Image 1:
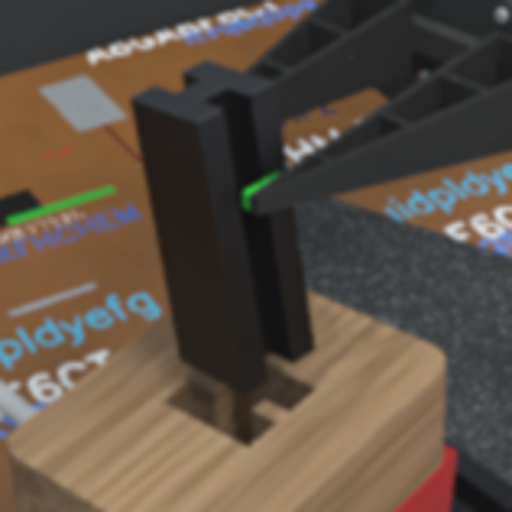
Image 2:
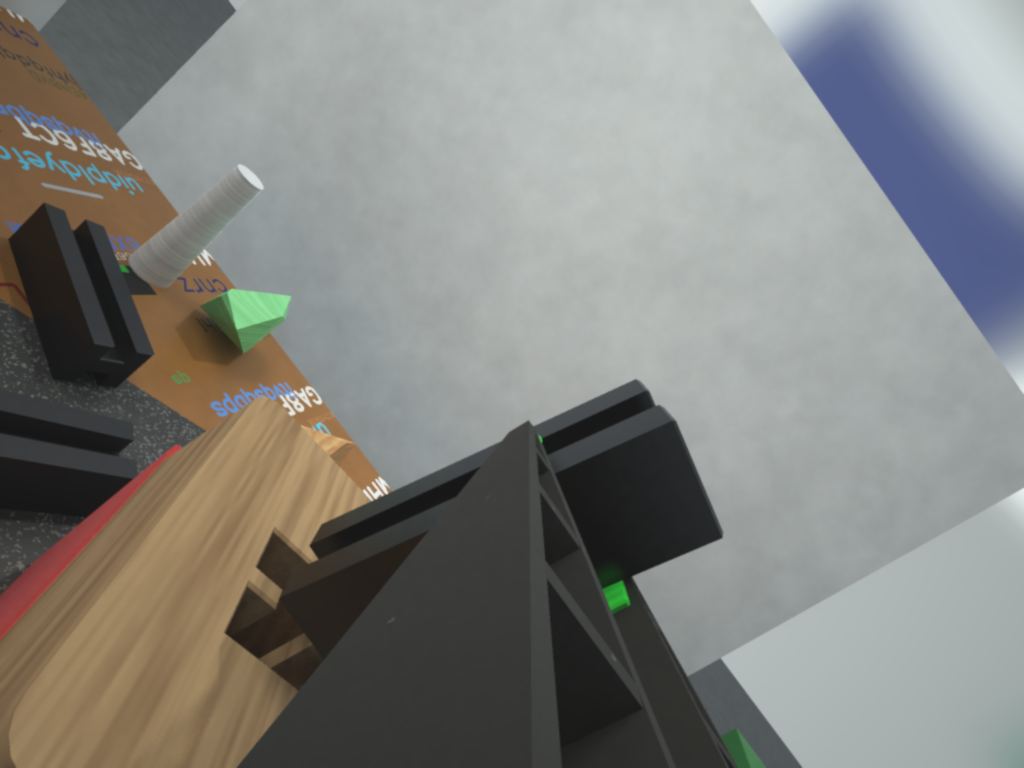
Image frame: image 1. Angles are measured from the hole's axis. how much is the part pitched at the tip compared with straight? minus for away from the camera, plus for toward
+4°
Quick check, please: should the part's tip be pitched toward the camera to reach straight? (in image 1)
No
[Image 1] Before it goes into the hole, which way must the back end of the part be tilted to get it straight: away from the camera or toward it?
The back end must be tilted 4° toward the camera.
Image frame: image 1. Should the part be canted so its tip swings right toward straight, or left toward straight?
Left
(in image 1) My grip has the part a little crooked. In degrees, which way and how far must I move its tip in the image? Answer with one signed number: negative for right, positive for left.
6°
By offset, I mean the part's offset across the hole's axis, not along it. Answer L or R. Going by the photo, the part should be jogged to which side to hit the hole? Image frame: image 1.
L
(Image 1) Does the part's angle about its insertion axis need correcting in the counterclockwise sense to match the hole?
Yes.
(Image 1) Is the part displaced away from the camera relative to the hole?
Yes
